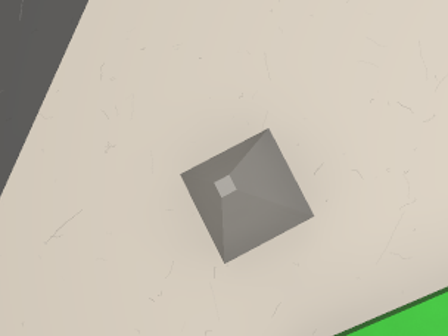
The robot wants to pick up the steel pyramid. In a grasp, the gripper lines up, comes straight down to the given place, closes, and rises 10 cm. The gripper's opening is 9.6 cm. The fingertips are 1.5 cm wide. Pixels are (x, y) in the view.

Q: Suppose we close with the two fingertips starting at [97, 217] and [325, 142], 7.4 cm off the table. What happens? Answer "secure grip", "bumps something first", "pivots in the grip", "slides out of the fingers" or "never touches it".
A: never touches it
